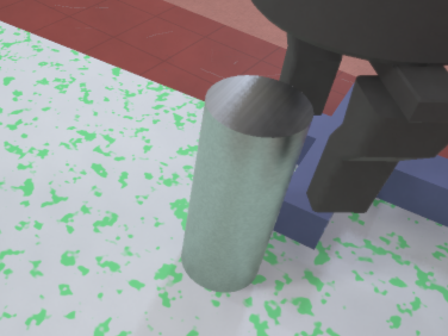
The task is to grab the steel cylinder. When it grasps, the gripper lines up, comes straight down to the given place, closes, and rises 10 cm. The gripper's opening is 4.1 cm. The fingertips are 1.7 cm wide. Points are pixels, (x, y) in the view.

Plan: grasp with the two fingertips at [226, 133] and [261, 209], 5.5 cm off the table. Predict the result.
It's held firmly, and lifts cleanly.
